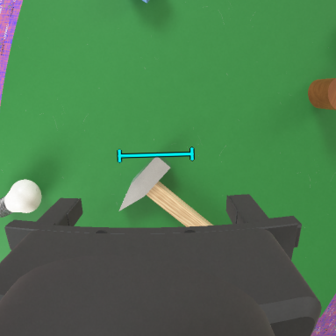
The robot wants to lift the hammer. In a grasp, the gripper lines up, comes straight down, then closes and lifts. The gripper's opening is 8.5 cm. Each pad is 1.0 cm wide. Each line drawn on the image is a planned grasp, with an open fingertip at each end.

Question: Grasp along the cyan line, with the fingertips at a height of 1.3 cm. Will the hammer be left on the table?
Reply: Yes
